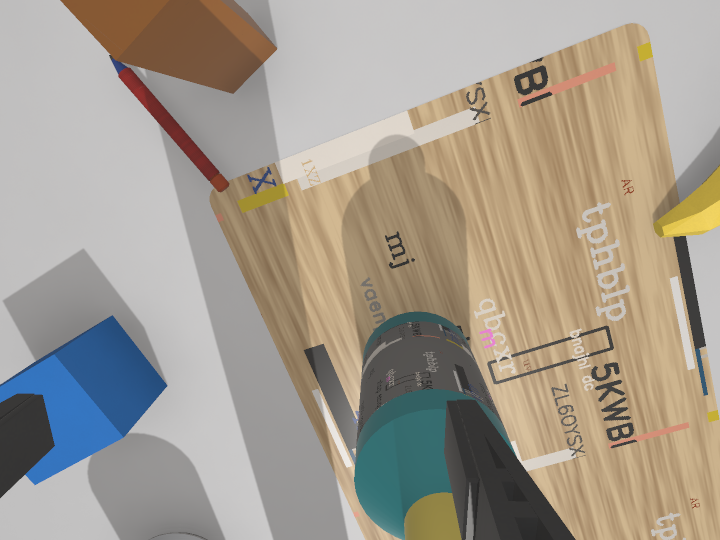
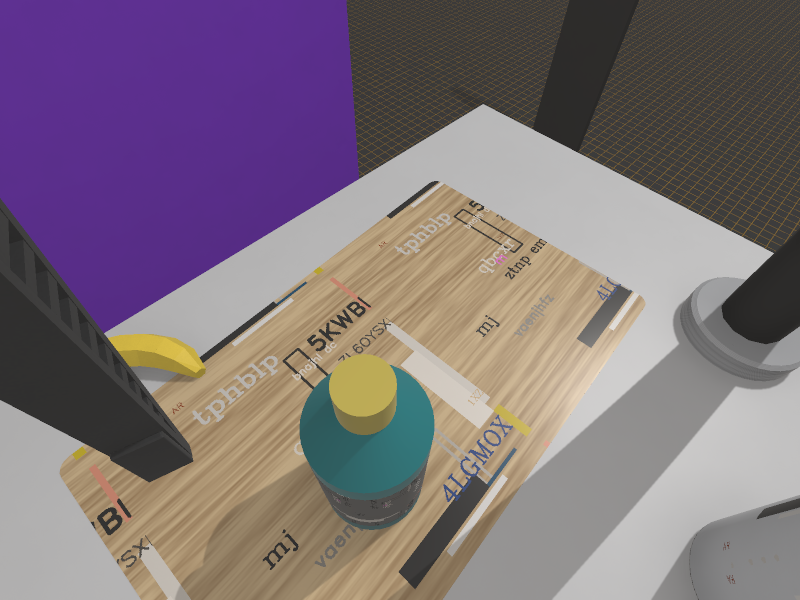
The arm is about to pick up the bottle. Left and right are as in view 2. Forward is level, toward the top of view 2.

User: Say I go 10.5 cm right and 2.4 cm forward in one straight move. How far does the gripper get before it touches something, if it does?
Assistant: All the way
